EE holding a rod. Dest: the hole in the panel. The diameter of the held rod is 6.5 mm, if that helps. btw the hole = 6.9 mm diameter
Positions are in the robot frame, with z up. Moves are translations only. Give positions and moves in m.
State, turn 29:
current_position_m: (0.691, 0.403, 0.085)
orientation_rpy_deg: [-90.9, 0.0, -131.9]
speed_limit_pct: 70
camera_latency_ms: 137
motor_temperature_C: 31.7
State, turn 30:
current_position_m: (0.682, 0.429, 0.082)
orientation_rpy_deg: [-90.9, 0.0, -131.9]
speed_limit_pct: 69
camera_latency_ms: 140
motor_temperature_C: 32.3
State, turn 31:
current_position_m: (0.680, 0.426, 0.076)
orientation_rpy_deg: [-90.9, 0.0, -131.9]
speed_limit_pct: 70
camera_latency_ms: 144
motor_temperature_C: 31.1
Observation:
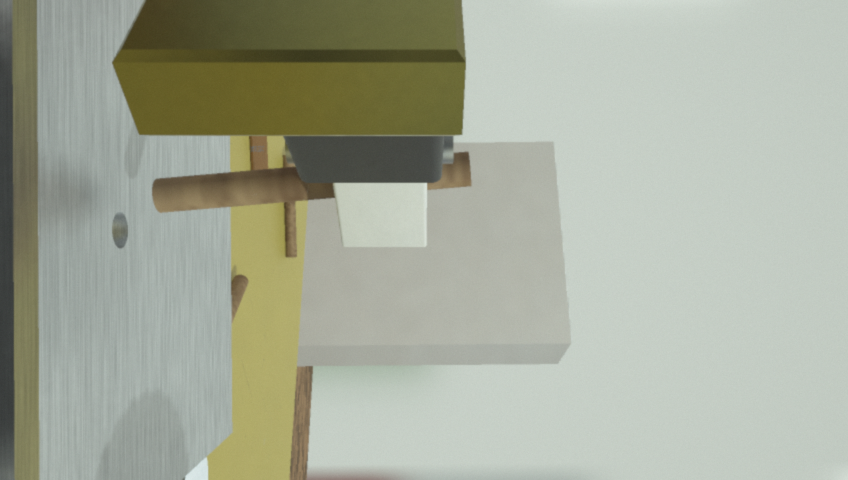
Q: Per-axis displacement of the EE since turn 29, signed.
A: (-0.011, 0.023, -0.009)
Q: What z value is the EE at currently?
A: 0.076
